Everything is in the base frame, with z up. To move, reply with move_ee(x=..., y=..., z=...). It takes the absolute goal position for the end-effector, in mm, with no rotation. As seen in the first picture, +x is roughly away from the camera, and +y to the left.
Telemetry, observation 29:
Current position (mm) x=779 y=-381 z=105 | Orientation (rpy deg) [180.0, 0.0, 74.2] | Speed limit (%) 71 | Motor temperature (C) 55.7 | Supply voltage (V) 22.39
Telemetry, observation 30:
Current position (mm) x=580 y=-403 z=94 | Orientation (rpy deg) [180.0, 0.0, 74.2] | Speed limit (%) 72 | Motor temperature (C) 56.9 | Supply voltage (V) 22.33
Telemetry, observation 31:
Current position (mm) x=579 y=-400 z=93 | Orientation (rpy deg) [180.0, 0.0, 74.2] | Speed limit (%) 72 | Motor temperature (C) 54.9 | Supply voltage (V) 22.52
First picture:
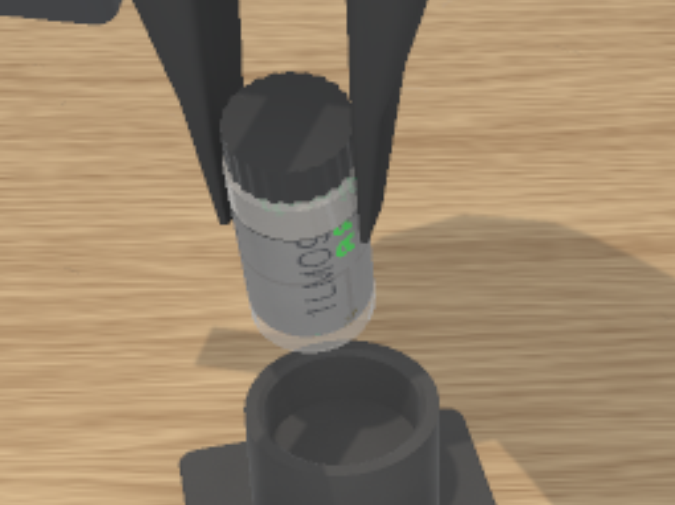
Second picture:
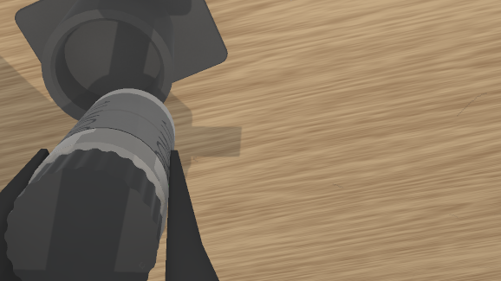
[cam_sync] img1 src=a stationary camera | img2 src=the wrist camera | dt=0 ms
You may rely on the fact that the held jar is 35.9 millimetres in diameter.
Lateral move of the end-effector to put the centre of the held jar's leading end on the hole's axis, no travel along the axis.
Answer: move_ee(x=561, y=-407, z=93)

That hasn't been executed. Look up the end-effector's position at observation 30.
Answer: x=580 y=-403 z=94
